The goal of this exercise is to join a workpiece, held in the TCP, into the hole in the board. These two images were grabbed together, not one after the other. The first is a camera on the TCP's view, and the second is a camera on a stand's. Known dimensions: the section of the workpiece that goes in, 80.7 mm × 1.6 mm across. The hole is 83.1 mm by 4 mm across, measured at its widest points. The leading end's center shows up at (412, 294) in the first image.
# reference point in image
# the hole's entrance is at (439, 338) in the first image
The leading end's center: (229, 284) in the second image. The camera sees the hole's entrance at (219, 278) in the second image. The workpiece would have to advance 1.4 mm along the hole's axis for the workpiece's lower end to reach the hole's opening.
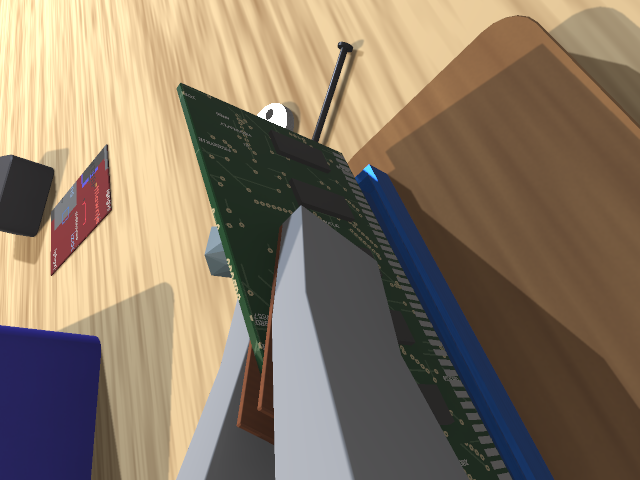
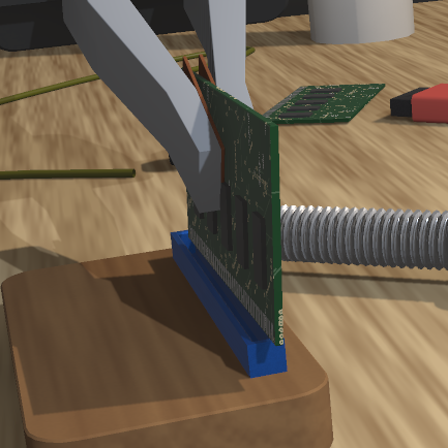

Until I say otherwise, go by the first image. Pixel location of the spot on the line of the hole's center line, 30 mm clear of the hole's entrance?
(332, 315)
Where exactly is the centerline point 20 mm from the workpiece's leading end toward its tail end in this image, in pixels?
(340, 279)
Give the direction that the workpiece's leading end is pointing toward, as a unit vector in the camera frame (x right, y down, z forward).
[0.72, 0.19, 0.67]
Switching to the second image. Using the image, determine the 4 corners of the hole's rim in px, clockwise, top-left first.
(178, 233), (193, 230), (273, 337), (253, 340)
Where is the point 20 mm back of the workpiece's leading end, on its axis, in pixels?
(226, 196)
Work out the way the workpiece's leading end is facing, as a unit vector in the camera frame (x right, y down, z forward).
[0.01, 0.97, 0.26]
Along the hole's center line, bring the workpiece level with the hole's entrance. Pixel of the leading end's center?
(230, 290)
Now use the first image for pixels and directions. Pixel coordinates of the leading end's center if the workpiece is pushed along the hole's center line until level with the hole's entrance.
(416, 295)
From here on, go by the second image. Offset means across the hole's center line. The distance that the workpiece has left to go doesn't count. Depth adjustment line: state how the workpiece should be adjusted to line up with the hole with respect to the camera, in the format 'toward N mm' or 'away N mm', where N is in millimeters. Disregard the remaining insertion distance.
away 9.6 mm
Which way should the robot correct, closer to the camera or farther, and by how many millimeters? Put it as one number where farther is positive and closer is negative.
+9.6 mm
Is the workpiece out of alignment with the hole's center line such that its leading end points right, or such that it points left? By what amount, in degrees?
left, 3.8°
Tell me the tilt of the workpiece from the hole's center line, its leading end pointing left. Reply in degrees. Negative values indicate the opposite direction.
3.8
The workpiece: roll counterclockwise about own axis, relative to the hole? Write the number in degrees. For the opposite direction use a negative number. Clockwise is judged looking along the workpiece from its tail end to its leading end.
1.1
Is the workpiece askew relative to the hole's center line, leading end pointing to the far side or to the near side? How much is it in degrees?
near side, 0.7°
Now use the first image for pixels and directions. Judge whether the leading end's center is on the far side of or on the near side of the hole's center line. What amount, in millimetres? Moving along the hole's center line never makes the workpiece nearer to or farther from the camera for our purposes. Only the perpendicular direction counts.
far side, 7.2 mm
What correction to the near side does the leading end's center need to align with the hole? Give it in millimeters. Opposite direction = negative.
7.2
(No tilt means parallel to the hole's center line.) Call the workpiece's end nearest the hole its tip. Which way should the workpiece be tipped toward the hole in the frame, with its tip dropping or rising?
dropping
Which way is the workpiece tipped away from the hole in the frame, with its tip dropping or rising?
rising
